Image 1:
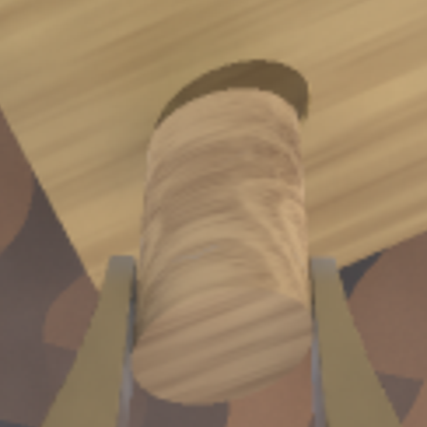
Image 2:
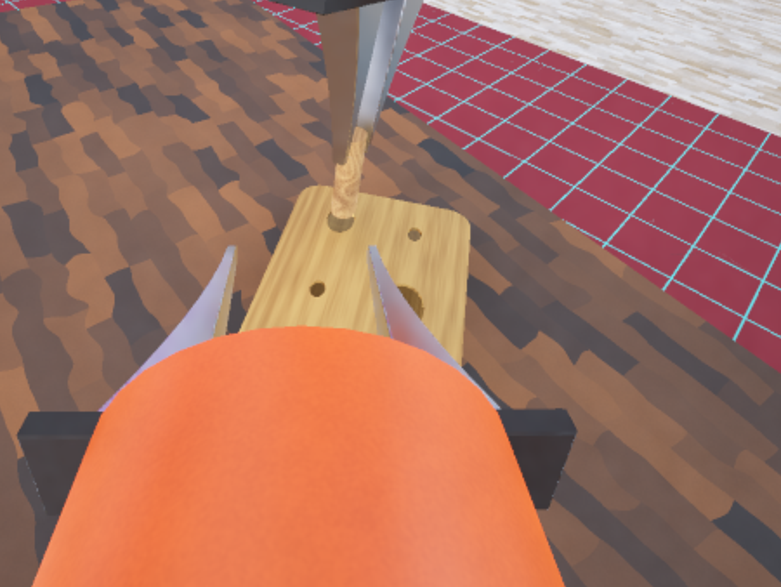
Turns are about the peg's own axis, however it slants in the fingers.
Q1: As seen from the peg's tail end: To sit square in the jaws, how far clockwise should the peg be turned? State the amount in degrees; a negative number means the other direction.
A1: 24
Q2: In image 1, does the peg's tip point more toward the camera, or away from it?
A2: Away
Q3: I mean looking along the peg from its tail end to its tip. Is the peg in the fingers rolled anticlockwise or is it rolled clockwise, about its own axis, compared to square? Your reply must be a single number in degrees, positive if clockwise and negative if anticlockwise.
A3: -24
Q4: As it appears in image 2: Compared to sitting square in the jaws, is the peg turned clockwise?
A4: No
